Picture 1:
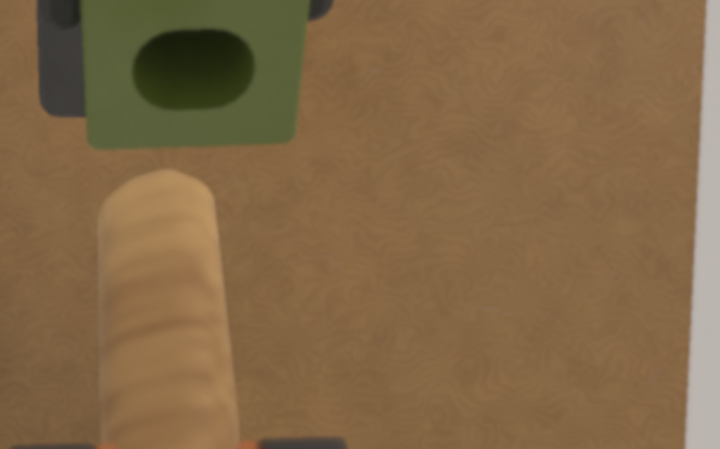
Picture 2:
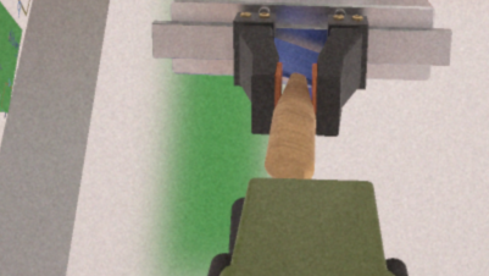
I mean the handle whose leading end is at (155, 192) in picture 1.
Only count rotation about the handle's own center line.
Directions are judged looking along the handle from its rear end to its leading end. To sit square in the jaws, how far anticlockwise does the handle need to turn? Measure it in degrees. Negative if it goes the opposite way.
-18

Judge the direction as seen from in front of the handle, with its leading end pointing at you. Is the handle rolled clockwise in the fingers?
Yes

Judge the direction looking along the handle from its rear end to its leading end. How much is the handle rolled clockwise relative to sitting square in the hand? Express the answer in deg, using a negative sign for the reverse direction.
-18

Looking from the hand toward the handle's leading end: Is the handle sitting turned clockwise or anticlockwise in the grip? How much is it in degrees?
Anticlockwise, 18°
